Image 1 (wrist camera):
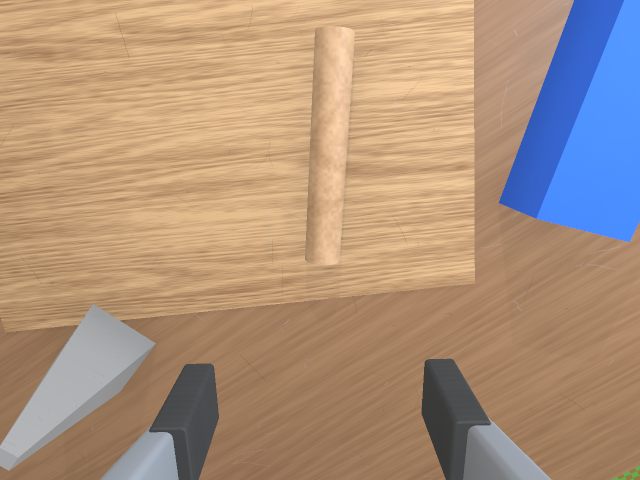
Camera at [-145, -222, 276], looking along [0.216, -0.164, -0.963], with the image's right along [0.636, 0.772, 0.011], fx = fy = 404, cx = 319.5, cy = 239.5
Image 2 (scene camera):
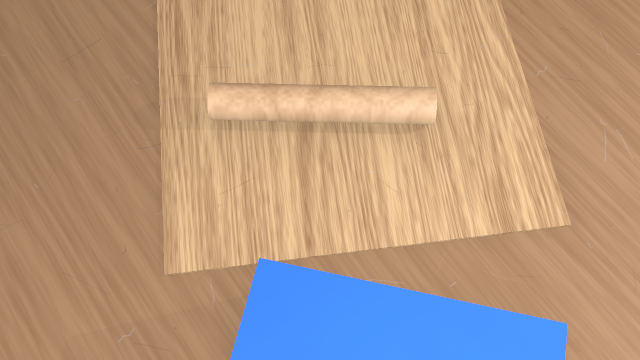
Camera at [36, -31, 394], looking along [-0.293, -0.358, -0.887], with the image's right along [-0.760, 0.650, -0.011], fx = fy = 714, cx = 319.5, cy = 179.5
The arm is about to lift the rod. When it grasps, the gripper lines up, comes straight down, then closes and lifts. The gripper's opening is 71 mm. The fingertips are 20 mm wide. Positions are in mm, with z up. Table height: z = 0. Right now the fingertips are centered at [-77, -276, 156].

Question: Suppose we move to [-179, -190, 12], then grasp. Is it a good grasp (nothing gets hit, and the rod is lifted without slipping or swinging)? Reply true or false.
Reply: true

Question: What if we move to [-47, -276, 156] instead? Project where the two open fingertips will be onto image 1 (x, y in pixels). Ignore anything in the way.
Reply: [275, 447] and [471, 443]

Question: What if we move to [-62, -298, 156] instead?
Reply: [200, 453] and [396, 448]

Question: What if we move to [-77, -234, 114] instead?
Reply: [312, 274] and [477, 271]

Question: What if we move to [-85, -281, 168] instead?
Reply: [179, 409] and [405, 405]

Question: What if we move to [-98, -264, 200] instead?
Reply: [145, 424] and [461, 417]

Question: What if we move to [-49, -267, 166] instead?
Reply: [287, 450] and [500, 446]

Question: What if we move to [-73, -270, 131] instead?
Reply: [248, 350] and [424, 347]
